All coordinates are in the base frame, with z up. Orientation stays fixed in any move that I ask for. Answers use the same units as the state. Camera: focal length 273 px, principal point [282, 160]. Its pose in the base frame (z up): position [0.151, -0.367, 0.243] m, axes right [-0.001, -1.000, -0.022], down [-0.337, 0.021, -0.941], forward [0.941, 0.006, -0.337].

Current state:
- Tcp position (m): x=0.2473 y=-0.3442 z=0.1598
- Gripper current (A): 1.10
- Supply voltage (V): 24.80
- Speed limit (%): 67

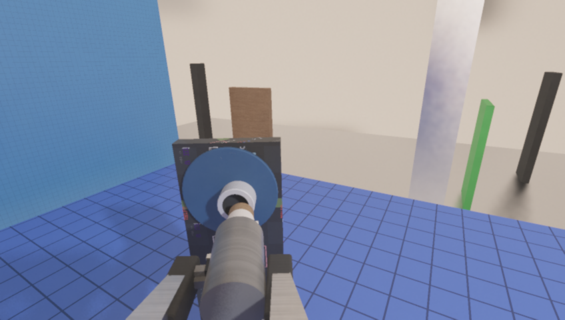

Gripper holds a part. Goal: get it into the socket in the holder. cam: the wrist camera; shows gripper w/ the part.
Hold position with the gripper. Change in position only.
x=0.0000 y=0.0000 z=0.0000
